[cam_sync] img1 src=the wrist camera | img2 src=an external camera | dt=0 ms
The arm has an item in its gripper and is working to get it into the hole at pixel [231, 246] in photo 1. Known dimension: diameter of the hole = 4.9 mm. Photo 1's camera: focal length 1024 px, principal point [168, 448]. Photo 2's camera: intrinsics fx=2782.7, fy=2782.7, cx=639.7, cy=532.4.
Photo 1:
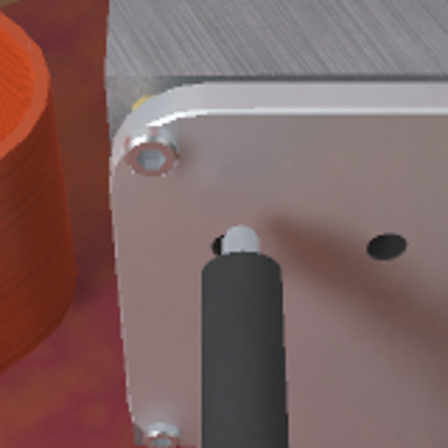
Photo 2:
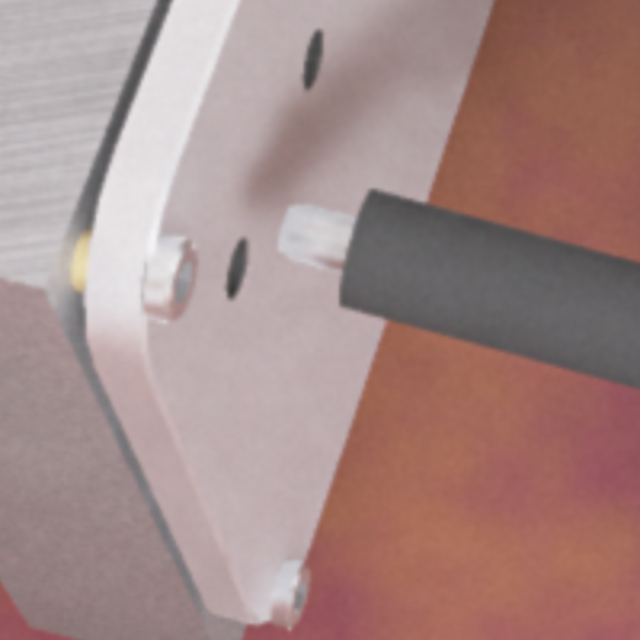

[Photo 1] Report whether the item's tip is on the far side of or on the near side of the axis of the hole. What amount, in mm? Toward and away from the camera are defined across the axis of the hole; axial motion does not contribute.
near side, 8 mm
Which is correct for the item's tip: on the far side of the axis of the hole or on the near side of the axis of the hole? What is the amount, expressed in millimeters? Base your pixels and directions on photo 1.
near side, 8 mm
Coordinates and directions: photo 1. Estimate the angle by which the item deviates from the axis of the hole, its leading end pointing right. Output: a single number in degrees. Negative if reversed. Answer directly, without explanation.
0
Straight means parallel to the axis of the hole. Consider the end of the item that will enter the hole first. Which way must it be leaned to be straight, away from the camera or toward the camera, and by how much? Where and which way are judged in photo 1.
Away from the camera, 6°
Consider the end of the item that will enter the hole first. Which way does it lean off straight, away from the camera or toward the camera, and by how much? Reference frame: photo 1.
Toward the camera, 6°
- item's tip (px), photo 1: [240, 234]
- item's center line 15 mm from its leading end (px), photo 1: [242, 338]
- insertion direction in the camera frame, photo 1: [0.01, -0.87, 0.50]
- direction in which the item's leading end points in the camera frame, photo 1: [0.01, -0.91, 0.41]
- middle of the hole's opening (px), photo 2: [237, 268]
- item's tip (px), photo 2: [285, 227]
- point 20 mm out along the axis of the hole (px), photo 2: [469, 323]
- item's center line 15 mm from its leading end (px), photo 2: [465, 277]
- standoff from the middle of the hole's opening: 5 mm
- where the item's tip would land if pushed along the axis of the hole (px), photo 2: [224, 213]
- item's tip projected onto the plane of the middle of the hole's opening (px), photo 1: [239, 203]
